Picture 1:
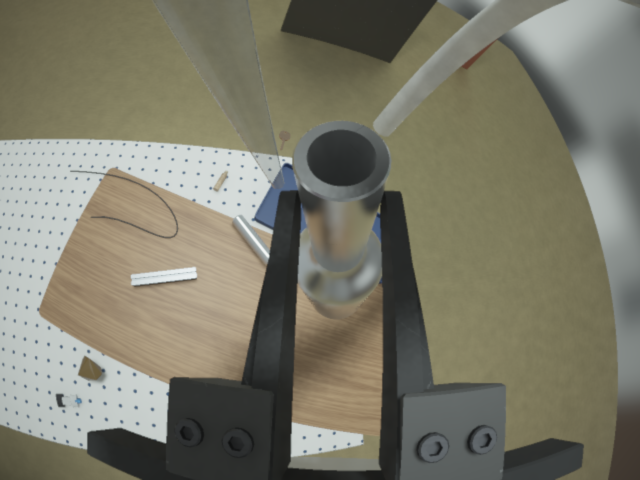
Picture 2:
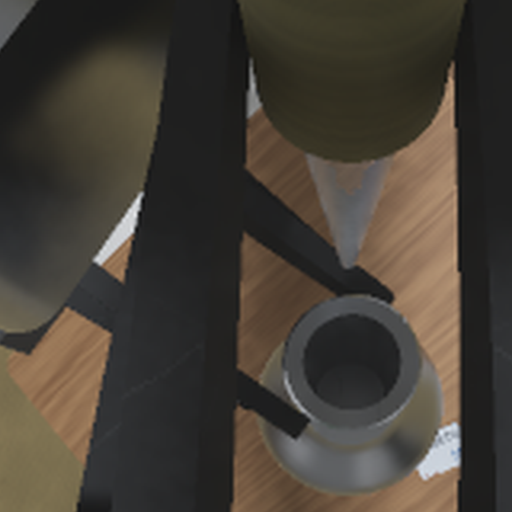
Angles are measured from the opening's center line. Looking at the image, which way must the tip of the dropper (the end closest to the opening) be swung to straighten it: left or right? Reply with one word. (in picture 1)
left
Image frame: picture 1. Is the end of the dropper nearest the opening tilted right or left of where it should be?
right
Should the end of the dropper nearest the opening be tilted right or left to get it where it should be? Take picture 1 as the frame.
left
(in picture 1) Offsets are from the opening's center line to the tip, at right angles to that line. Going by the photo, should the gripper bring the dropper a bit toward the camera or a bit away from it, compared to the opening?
A bit away from the camera, 5.9 mm.
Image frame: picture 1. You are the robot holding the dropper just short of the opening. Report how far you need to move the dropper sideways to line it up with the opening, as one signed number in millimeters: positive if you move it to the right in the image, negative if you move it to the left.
+11.3 mm
